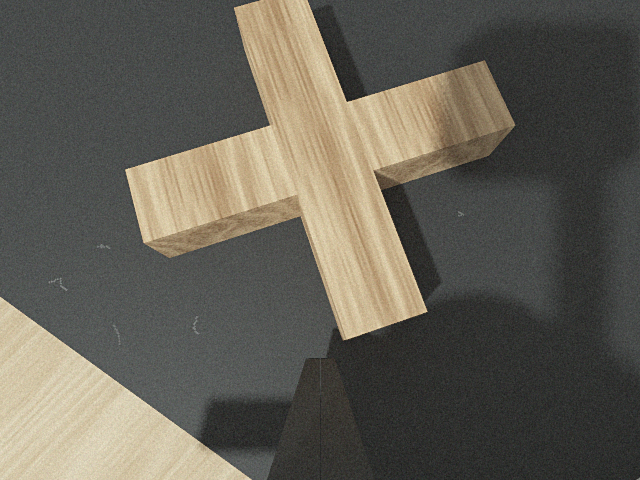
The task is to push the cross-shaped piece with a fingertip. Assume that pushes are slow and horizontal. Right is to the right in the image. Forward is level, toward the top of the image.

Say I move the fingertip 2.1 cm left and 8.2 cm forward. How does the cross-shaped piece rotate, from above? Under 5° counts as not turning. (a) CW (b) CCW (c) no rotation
a

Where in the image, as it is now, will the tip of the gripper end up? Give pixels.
[249, 85]

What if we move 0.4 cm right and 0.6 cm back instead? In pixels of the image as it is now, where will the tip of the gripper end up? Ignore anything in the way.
[337, 393]

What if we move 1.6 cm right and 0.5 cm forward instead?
[381, 349]
